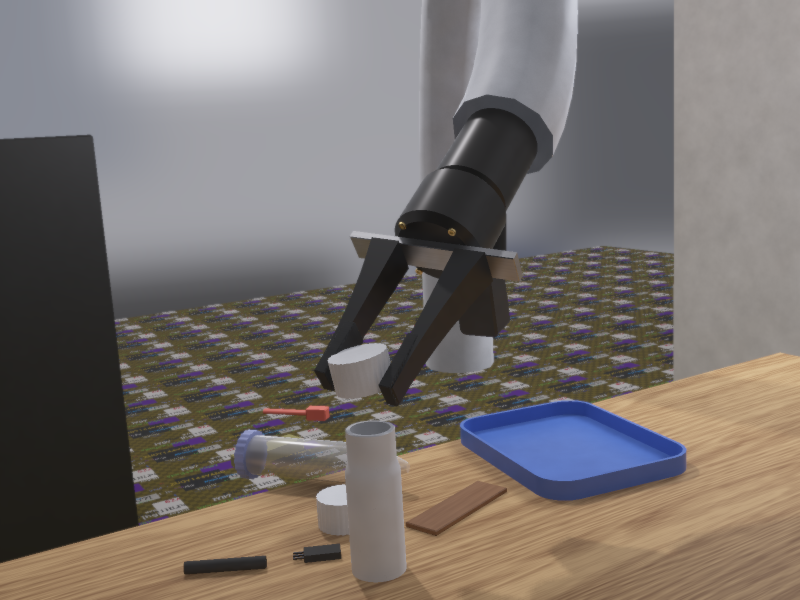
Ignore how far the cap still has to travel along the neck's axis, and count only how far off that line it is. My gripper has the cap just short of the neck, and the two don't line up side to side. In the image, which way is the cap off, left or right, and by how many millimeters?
Left, 1.0 mm

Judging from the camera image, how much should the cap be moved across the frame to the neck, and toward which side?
1.0 mm toward the right

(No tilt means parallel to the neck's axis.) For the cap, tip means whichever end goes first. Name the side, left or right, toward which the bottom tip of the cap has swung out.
right

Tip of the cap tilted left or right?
Right
